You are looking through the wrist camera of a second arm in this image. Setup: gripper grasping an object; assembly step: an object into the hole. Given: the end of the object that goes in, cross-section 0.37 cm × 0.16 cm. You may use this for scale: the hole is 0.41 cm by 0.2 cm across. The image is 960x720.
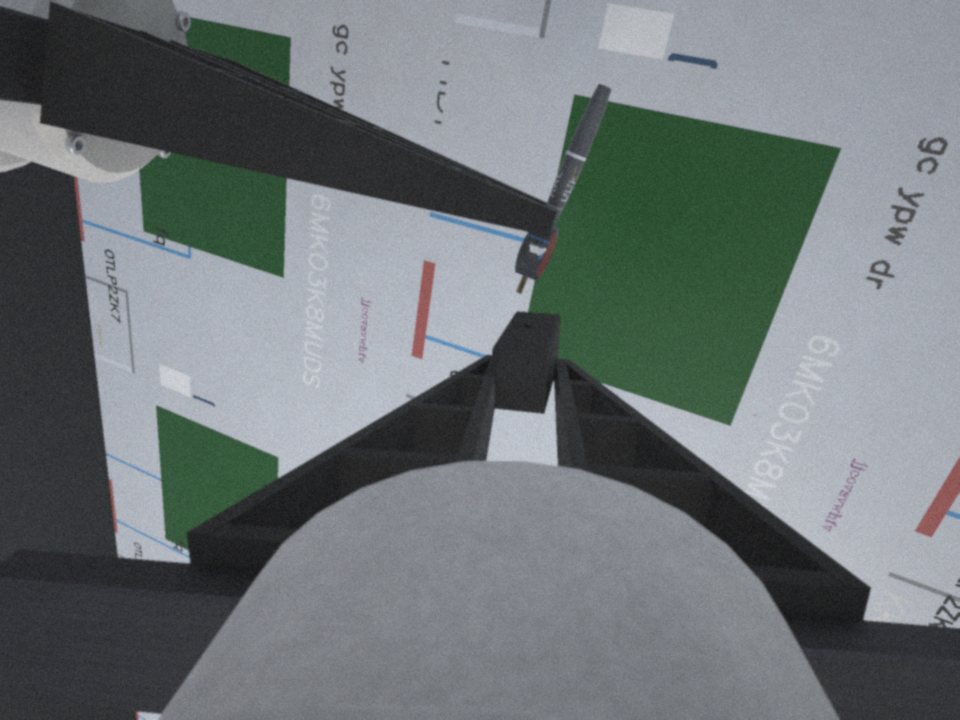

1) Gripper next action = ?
Swing the object's rear end 19.4 degrees left and 3.2 degrees away from the camera, pivoting on its tip. Roll it 3.3 degrees clockwise, as seen from its rear end. Shift the object 2.8 mm right. Then guide it straight in.

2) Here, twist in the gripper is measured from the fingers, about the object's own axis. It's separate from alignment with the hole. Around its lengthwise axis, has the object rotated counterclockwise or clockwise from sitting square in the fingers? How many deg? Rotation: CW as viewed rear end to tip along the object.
Can't tell exactly from this view: somewhere between 17.0 degrees clockwise and 16.0 degrees counterclockwise. A closer look or another angle would help.

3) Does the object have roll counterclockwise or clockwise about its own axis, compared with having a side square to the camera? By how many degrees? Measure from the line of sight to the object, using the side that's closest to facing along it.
Hard to tell from this view: probably between 28.0 degrees clockwise and 5.0 degrees counterclockwise. A closer look or another angle would help.

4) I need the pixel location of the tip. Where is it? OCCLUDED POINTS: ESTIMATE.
(519, 291)

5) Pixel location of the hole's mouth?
(527, 326)

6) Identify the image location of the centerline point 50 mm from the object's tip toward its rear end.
(600, 97)

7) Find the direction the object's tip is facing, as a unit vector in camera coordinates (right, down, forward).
[-0.36, 0.87, 0.35]

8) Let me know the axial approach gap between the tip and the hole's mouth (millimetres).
9.2 mm

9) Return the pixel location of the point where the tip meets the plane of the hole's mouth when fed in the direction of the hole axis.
(517, 325)
